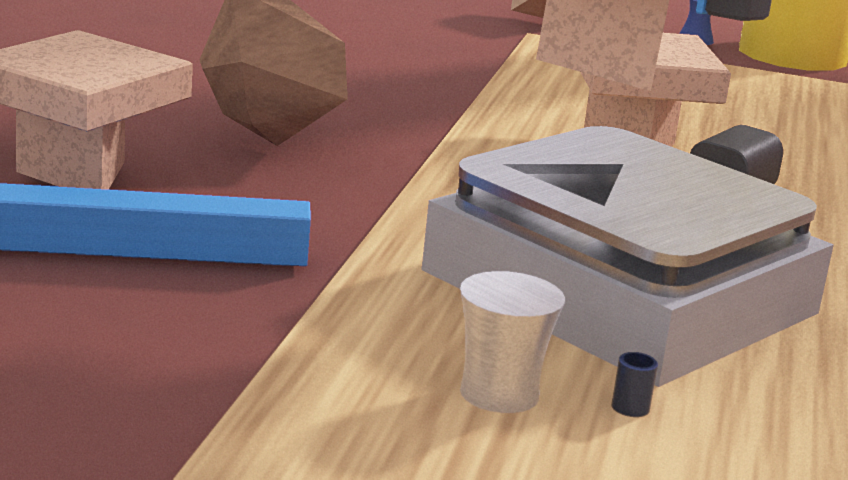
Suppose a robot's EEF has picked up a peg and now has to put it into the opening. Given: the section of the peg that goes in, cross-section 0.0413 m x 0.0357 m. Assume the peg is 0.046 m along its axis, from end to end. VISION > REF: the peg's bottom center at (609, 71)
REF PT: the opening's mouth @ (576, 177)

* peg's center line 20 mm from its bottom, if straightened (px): (618, 10)
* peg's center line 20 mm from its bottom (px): (621, 10)

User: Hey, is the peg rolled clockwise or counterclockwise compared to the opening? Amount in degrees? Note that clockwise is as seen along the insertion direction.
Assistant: counterclockwise, 10°

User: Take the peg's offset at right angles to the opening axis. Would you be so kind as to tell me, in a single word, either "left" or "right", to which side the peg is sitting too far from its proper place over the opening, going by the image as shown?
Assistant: right

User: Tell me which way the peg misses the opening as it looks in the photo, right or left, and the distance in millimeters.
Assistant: Right, 5.6 millimeters

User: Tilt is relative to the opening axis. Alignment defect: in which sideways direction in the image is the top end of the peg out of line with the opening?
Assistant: Right

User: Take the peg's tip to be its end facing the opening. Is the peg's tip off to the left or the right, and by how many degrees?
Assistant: The left, 3°
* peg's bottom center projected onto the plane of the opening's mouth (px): (593, 177)

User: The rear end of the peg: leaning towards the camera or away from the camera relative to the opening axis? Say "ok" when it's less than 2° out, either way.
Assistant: away

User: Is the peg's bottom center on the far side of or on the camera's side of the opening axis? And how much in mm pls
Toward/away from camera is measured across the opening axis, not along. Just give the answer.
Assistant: far side, 2.6 mm

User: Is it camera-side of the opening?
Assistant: No.
